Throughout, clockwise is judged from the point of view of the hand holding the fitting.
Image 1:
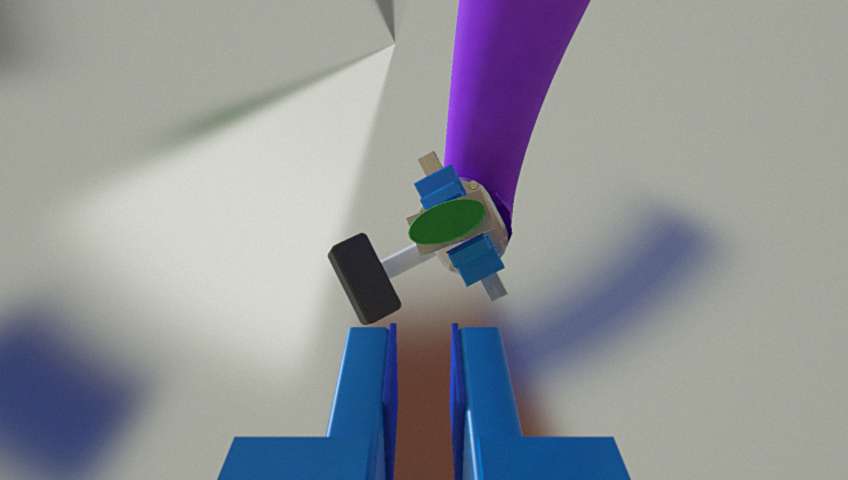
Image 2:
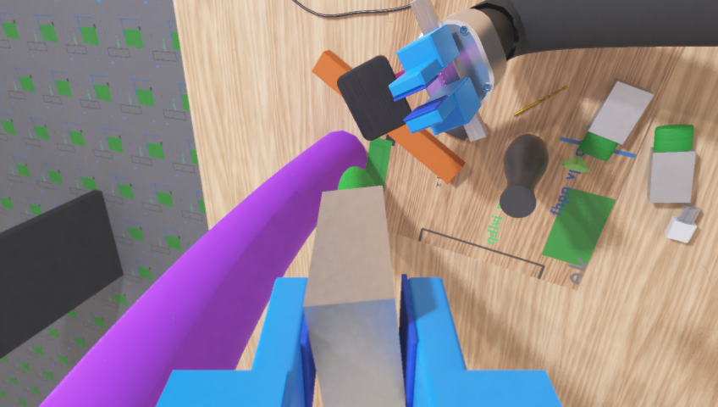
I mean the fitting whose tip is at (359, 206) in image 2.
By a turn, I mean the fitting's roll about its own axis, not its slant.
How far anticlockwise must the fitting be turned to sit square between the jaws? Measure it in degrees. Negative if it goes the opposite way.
-7
